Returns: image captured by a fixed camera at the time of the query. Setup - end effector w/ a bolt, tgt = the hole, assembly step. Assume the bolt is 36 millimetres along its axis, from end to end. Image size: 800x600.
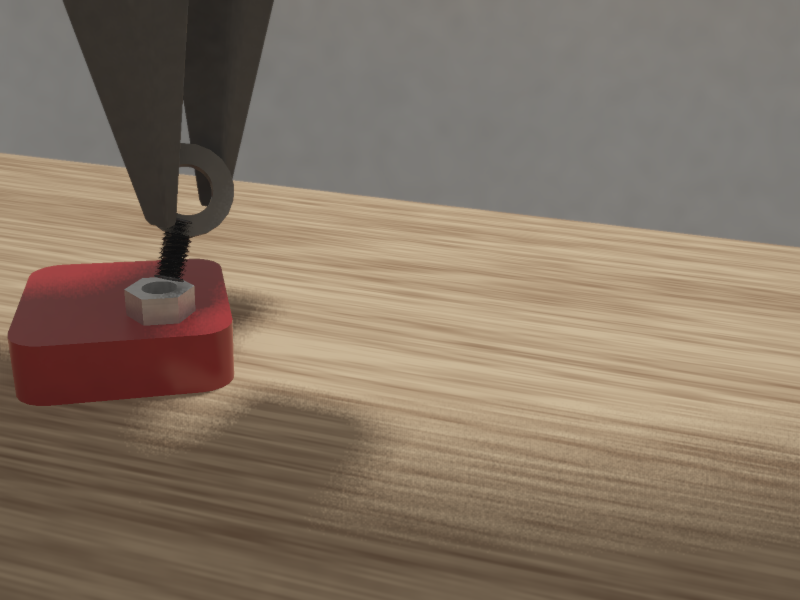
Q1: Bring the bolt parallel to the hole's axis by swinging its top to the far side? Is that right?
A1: No
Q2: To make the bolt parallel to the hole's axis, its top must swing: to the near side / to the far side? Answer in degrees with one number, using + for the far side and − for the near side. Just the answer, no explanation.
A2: -23
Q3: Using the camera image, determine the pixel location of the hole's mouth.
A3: (159, 287)
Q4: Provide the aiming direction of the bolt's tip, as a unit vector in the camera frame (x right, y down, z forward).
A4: [-0.18, 0.98, -0.06]
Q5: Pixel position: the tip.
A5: (168, 279)
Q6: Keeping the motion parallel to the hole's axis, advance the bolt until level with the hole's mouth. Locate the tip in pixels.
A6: (169, 287)
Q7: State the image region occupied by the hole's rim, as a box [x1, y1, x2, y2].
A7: [141, 281, 177, 294]
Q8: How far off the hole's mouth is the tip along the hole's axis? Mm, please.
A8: 2 mm
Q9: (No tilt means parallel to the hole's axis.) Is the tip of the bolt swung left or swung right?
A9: It's swung left.
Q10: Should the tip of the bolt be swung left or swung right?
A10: It should be swung right.
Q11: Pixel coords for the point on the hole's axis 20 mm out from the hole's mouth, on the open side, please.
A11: (154, 214)
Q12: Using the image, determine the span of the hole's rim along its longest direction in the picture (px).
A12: 36
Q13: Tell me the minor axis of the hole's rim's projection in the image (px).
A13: 13
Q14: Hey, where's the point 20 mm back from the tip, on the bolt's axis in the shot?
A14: (183, 205)
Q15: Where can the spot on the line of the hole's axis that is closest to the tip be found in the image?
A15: (159, 280)
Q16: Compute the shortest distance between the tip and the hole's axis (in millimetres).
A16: 2
